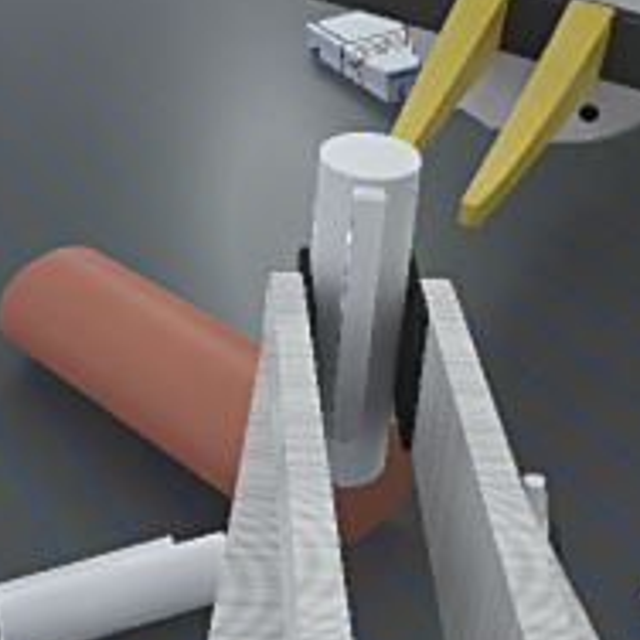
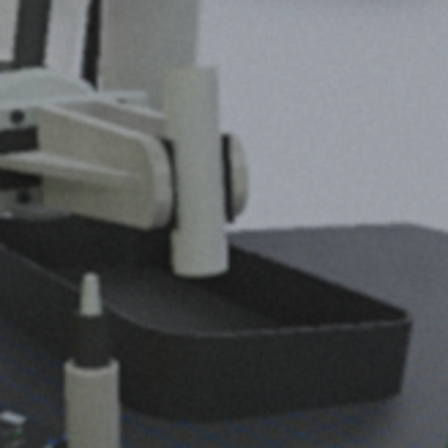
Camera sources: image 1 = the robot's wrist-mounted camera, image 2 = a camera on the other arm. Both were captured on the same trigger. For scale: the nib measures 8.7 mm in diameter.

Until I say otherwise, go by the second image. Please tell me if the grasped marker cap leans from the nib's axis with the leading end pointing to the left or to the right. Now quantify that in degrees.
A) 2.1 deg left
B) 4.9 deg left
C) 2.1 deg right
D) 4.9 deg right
D

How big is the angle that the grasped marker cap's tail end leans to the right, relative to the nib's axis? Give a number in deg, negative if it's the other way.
-4.9

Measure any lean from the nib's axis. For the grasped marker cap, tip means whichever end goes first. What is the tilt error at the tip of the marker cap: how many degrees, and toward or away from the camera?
2.4° toward the camera

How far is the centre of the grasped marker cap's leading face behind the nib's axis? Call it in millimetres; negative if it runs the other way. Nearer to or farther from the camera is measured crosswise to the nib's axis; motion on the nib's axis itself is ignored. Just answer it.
+4

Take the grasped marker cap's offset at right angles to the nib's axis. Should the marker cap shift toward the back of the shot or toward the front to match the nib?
Toward the front
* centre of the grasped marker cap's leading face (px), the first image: [338, 458]
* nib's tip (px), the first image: [534, 480]
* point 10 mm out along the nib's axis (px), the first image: [538, 412]
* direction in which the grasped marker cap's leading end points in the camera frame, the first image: [-0.01, 0.90, 0.43]
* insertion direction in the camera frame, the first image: [0.05, 0.93, 0.36]
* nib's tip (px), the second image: [90, 276]
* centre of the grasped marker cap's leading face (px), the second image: [201, 269]
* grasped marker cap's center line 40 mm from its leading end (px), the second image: [190, 87]
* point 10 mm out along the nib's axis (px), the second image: [90, 231]
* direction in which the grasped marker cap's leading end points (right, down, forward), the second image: [0.04, 0.94, 0.33]
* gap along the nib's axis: 1 mm
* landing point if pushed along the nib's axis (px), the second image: [200, 272]
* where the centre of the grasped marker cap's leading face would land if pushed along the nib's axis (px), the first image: [338, 462]
